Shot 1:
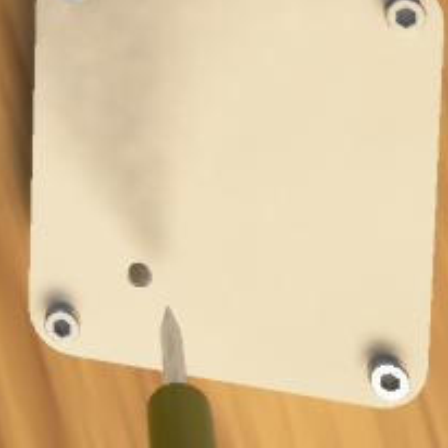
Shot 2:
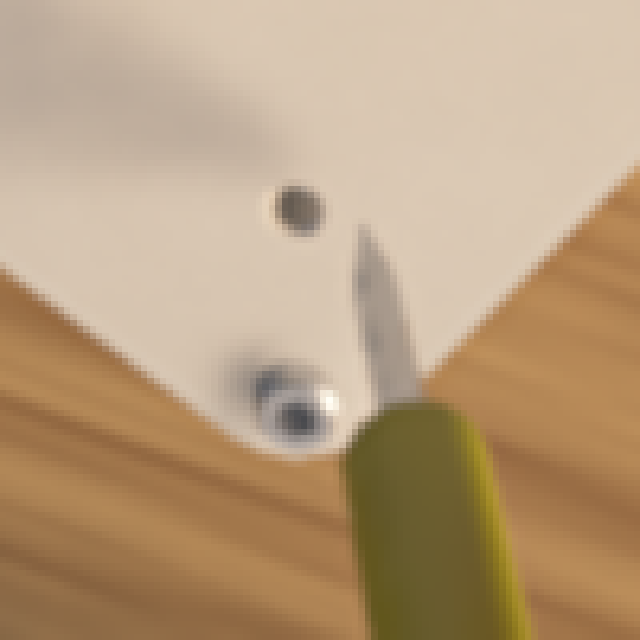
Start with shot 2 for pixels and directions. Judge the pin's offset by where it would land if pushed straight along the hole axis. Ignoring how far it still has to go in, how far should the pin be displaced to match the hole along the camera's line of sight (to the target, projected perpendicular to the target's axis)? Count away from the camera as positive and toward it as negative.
+2 mm
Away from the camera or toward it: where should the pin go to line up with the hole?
Away from it
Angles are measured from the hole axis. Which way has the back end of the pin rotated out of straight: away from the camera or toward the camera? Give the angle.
Toward the camera, 3°
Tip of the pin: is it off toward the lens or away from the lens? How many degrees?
Away from the lens, 3°
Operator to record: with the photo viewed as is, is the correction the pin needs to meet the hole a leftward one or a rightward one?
Leftward
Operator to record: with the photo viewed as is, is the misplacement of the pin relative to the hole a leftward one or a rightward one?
Rightward
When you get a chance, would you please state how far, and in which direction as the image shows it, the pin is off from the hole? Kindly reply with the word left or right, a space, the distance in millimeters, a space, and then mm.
right 4 mm
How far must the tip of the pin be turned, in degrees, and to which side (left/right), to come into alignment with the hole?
7 degrees, right
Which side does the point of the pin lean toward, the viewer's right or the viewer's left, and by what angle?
The viewer's left, 7°
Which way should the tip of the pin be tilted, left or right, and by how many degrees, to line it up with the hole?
Right, 7 degrees
